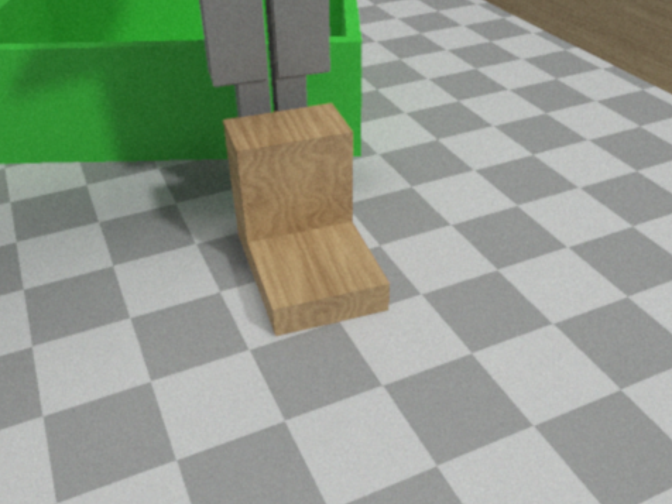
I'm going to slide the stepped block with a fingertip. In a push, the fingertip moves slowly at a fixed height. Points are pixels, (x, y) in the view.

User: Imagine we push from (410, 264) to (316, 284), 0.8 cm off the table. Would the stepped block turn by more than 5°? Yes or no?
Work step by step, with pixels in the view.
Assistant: In the view, it goes mostly left.
The center of mass is at (297, 211). Projected to the push's height, it's at (299, 240).
The push's line passes below the center of mass.
Pushing left, below the center of mass, turns it clockwise.
Answer: Yes
